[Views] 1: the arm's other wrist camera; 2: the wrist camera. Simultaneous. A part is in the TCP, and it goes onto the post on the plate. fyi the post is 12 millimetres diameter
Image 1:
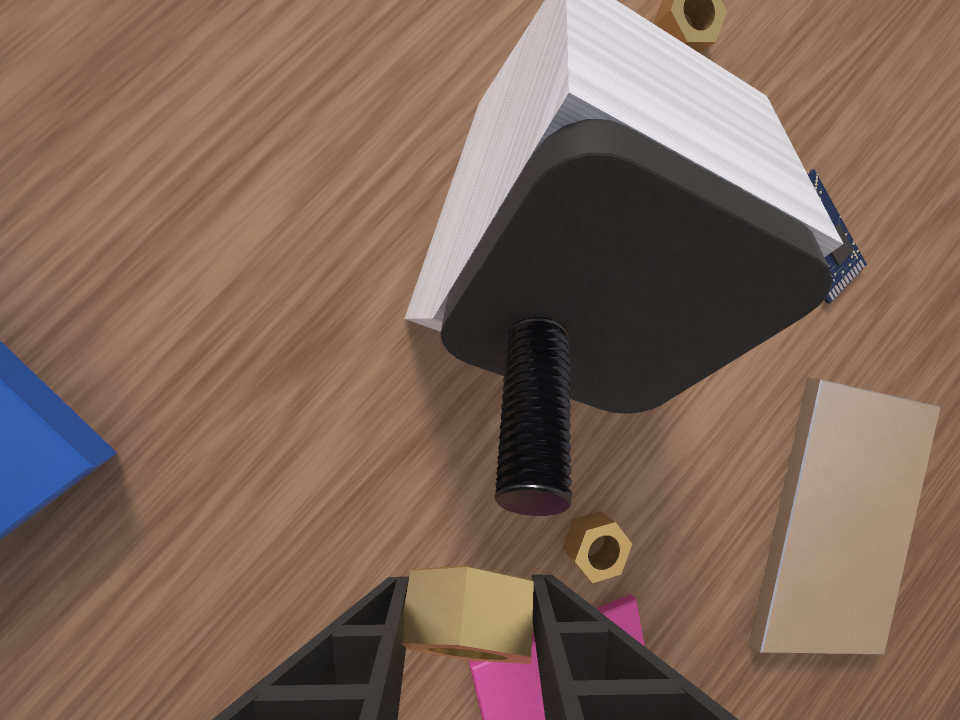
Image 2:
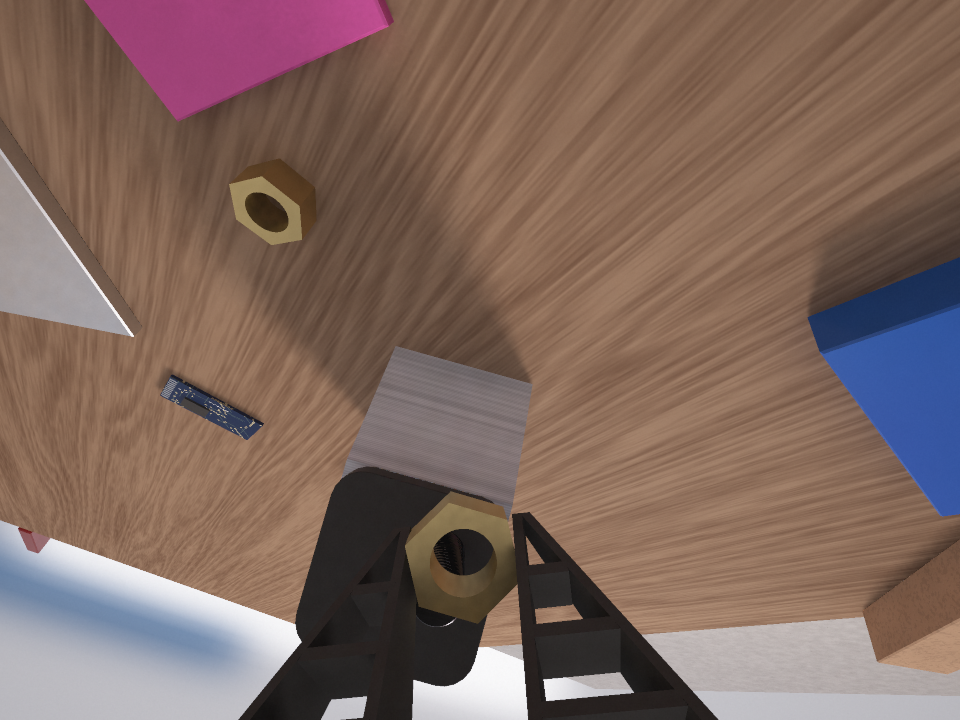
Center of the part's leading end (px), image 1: [474, 581]
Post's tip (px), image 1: [532, 503]
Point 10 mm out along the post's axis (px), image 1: [530, 574]
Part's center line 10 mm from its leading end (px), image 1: [467, 652]
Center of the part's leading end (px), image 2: [463, 544]
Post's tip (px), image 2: [437, 601]
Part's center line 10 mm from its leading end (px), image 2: [463, 562]
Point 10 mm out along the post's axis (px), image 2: [434, 623]
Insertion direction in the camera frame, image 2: [-0.02, 0.05, 1.00]
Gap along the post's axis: 9.0 mm
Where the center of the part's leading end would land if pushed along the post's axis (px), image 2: [463, 531]
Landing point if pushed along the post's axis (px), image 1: [479, 526]

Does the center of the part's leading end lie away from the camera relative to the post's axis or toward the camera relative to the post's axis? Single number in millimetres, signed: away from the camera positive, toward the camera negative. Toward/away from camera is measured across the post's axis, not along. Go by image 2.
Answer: -15.3

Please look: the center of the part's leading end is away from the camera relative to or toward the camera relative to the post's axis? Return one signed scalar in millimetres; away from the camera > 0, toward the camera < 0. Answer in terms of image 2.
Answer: -15.3
